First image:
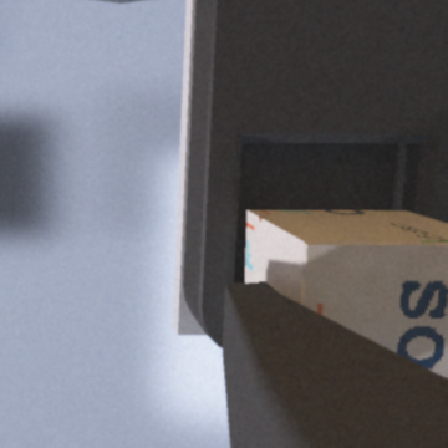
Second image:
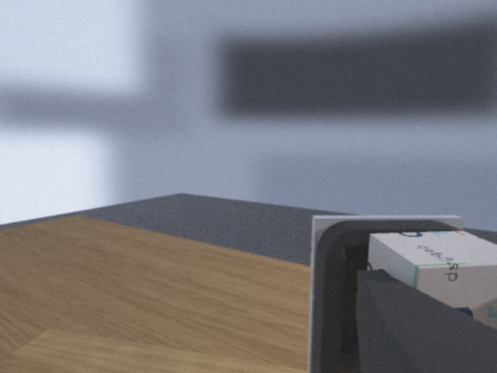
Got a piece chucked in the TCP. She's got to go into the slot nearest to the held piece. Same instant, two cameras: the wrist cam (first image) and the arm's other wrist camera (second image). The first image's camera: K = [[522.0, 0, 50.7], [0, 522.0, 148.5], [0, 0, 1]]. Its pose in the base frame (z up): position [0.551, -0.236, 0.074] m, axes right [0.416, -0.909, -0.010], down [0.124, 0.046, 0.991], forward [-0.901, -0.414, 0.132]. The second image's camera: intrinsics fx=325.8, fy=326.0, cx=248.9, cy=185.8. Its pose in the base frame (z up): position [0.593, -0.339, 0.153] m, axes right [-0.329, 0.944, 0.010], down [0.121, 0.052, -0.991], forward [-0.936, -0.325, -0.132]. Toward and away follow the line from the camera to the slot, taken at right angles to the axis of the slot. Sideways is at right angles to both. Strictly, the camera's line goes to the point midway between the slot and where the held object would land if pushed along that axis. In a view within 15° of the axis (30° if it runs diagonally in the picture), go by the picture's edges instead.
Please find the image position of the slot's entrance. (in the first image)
[330, 235]
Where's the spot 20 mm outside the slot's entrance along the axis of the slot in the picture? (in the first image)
[405, 273]
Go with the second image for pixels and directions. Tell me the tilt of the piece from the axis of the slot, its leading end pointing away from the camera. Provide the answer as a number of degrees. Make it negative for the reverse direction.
-4
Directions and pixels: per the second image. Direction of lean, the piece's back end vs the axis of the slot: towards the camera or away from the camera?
Away
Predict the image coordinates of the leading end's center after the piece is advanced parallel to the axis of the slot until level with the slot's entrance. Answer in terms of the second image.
[409, 275]
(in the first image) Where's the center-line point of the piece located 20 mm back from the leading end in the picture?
[387, 331]
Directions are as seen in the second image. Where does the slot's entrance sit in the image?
[400, 304]
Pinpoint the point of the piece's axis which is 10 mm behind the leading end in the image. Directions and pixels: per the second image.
[433, 294]
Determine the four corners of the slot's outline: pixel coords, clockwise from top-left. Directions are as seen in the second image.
[348, 250], [459, 250], [449, 355], [342, 357]
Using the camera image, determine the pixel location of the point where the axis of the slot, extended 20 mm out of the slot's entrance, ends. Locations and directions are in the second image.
[440, 343]
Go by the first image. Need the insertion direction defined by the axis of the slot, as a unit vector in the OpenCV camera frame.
[-0.05, -0.13, 0.99]
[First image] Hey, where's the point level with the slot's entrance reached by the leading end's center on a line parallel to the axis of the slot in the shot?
[316, 282]
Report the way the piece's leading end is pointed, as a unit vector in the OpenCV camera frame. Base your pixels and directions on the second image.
[-0.11, -0.18, 0.98]
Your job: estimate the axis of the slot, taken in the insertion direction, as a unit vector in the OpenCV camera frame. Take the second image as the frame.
[-0.05, -0.13, 0.99]
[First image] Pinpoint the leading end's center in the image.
[321, 286]
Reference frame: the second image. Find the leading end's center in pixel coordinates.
[411, 278]
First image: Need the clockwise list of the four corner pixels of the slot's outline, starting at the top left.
[246, 144], [428, 144], [410, 321], [235, 323]
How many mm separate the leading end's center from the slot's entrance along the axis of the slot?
1.7 mm
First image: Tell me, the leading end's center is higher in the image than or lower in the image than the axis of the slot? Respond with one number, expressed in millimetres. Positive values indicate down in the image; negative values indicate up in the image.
9.2
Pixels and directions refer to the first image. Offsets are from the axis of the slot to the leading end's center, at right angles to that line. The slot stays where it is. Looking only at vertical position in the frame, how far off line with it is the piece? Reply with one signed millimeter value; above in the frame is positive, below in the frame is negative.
-9.2 mm
